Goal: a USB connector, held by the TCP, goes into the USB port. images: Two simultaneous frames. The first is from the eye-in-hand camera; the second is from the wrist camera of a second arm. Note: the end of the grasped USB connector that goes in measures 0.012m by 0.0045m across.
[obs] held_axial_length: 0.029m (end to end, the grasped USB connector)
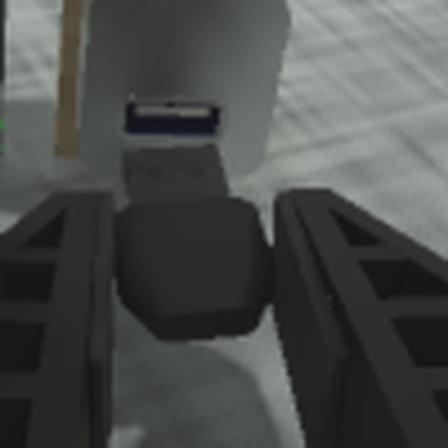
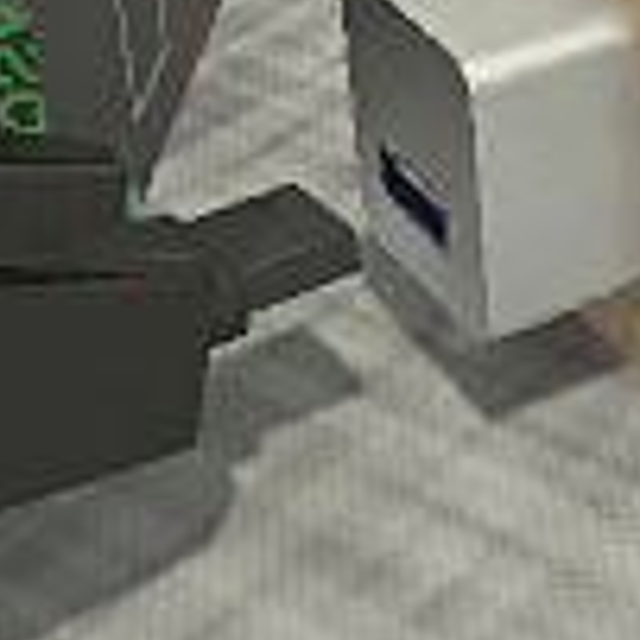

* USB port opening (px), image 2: [413, 197]
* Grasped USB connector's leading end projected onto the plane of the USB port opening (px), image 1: [164, 122]
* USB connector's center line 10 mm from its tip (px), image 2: [227, 263]
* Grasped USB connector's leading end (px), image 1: [169, 159]
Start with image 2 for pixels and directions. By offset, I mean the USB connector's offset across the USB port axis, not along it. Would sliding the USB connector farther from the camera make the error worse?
Yes
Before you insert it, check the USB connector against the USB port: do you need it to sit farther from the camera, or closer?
Closer
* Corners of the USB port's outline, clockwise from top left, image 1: [126, 101], [221, 106], [216, 137], [123, 133]
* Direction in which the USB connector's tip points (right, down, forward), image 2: [0.85, -0.27, 0.45]
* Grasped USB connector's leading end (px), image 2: [327, 225]
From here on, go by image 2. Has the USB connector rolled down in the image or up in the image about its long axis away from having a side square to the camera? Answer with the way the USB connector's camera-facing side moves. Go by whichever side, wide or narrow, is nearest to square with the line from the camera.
Down
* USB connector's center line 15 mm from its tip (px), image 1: [187, 237]
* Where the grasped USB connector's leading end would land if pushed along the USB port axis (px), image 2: [409, 196]
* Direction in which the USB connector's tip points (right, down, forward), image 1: [-0.11, -0.53, 0.84]
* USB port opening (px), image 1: [172, 119]
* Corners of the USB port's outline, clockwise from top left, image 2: [380, 142], [444, 204], [448, 253], [385, 190]
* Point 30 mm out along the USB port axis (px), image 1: [193, 274]
